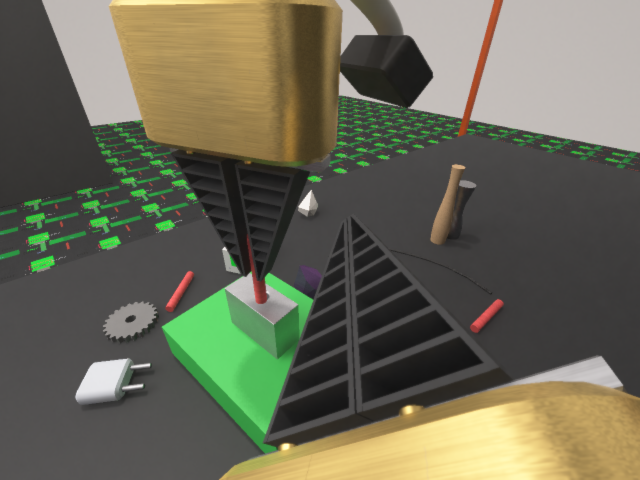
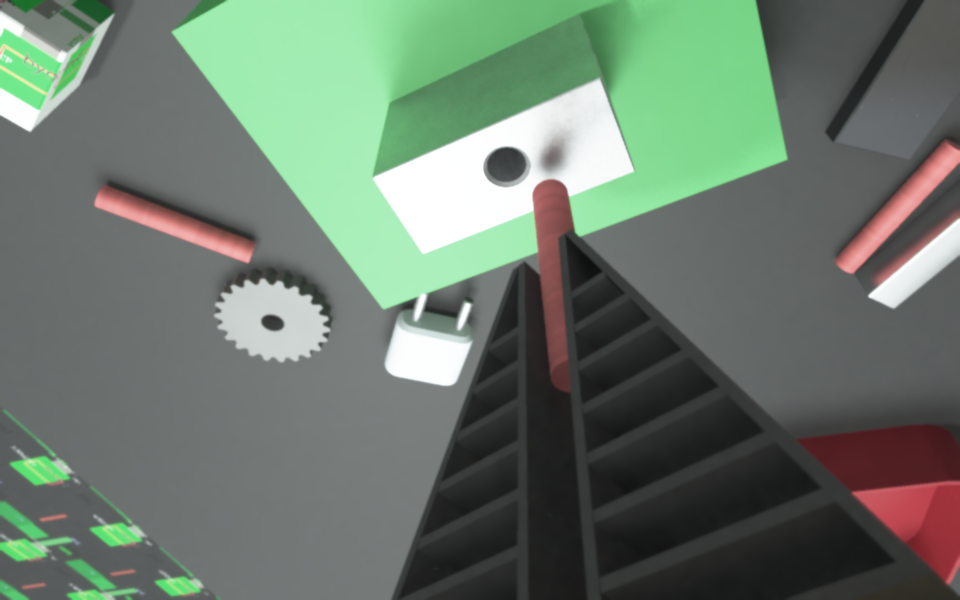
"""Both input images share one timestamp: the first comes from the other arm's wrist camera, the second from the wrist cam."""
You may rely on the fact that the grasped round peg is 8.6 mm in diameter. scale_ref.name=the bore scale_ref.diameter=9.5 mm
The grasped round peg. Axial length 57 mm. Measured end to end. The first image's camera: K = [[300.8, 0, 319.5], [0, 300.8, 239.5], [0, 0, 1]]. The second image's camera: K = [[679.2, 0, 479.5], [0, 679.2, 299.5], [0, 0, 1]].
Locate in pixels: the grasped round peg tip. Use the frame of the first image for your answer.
(261, 300)

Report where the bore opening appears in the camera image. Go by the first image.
(263, 295)

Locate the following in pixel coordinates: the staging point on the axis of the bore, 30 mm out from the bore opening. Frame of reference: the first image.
(259, 266)

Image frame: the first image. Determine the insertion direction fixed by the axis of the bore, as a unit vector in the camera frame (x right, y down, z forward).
[-0.02, 0.83, 0.56]

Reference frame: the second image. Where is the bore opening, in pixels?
(506, 167)

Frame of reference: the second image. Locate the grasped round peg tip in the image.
(550, 194)

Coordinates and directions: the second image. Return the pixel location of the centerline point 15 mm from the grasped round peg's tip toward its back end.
(555, 232)

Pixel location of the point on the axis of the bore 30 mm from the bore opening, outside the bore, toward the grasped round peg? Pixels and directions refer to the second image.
(511, 241)

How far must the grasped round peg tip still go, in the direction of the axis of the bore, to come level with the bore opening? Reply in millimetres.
6 mm

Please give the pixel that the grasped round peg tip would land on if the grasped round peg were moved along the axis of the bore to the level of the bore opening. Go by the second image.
(548, 180)

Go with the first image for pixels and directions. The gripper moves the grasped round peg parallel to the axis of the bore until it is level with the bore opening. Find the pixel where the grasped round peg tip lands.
(262, 305)

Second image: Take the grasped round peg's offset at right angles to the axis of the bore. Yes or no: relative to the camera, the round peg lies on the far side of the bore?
Yes

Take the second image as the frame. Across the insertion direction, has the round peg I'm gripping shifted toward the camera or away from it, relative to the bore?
It has shifted away from the camera.

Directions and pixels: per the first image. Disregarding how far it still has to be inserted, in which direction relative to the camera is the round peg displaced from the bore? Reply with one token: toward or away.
toward

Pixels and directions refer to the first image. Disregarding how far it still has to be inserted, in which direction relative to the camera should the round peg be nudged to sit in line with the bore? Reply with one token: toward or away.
away
